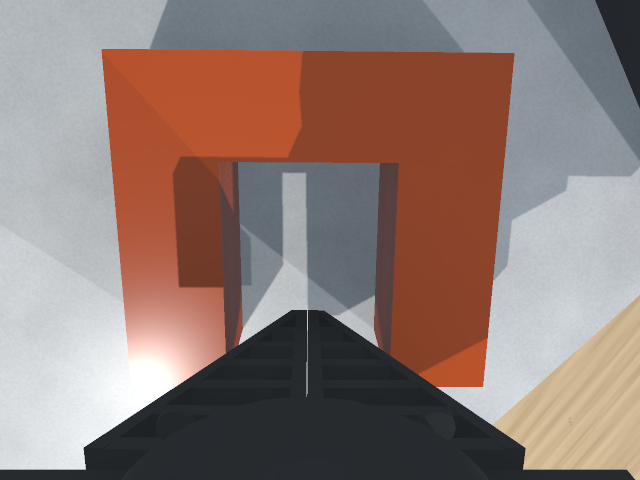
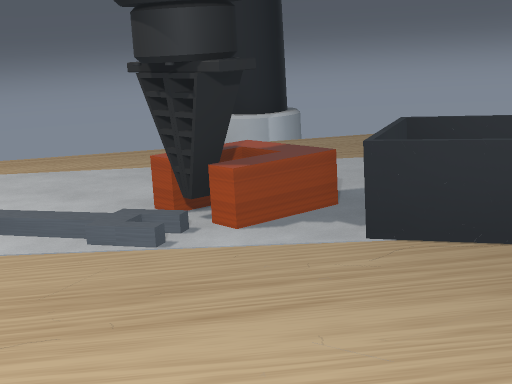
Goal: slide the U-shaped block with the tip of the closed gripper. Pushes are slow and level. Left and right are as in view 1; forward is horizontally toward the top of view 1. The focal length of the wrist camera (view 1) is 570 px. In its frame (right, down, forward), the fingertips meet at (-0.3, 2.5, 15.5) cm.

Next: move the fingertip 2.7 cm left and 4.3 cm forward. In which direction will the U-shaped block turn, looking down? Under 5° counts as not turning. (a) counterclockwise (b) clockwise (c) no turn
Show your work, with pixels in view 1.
The push goes from (307, 333) to (200, 177).
In view 1, it goes mostly up.
The center of mass is at (308, 194).
The push's line passes left of the center of mass.
Pushing up, left of the center of mass, turns it clockwise.
Answer: b
